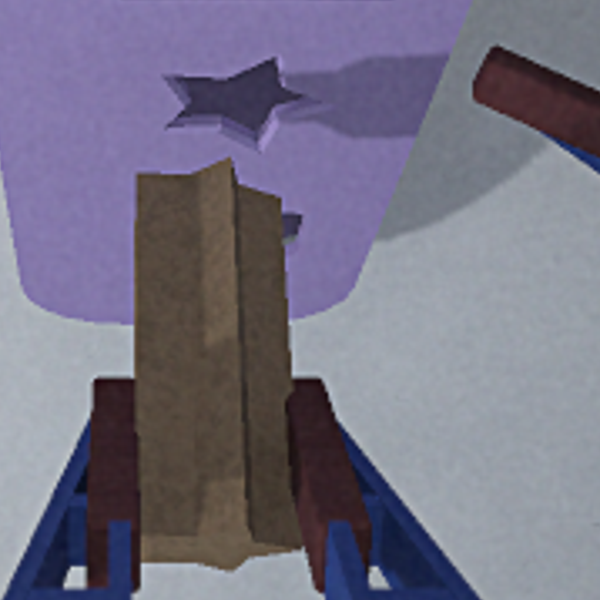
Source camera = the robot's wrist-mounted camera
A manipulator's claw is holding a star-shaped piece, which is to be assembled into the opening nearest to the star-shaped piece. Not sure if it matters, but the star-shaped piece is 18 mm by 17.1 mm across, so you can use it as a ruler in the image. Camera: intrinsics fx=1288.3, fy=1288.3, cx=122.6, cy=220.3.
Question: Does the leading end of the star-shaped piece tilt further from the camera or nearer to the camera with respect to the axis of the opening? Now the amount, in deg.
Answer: 3° further

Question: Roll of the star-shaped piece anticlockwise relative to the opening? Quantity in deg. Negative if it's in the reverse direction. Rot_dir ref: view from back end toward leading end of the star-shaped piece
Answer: 0

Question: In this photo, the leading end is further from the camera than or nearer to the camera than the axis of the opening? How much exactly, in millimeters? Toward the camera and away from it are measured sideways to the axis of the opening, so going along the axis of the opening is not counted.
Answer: 1.8 mm nearer

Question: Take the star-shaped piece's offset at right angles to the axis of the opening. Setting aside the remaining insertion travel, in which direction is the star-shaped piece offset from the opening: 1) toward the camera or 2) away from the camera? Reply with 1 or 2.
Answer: 1

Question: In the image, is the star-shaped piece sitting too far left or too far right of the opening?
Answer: Left

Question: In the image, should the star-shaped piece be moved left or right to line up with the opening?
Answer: Right

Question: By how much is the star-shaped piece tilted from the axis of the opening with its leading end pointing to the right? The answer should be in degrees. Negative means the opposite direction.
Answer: 0

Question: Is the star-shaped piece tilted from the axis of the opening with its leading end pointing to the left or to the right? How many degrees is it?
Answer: 0°
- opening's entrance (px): (239, 107)
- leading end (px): (200, 197)
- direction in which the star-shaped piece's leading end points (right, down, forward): [0.00, -0.87, 0.49]
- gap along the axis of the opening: 13.1 mm
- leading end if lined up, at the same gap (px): (244, 202)
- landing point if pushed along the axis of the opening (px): (197, 101)
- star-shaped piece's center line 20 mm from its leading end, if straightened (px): (204, 358)
